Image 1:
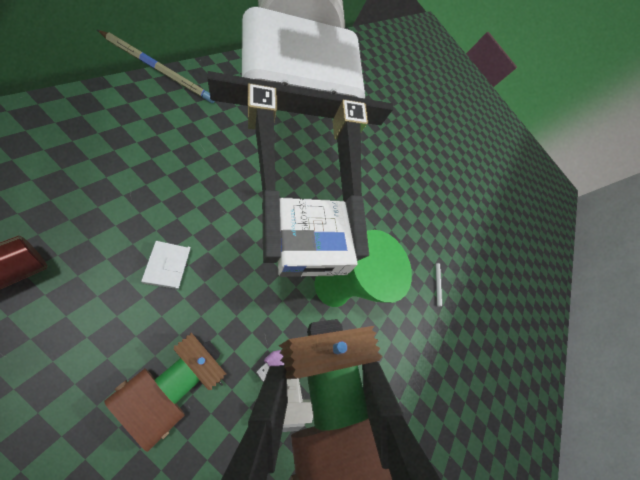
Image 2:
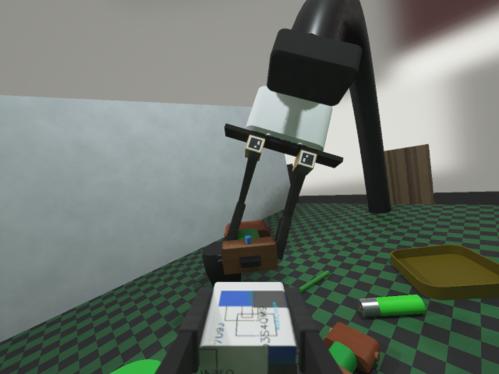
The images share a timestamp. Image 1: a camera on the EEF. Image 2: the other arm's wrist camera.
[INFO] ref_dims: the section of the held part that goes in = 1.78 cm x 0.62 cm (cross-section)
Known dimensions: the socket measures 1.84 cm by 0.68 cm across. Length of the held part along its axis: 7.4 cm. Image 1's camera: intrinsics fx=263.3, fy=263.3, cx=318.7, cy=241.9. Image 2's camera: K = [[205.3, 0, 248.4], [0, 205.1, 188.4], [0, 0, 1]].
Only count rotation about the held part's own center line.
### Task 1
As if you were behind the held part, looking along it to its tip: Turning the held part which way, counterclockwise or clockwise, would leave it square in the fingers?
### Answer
counterclockwise

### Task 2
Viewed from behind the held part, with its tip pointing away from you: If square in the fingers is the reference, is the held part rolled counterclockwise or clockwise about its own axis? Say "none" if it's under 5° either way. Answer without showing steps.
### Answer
clockwise

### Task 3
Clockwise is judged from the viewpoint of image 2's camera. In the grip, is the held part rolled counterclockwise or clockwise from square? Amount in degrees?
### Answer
counterclockwise, 20.3°

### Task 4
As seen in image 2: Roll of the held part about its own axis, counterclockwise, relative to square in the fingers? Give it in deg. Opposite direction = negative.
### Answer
20.3
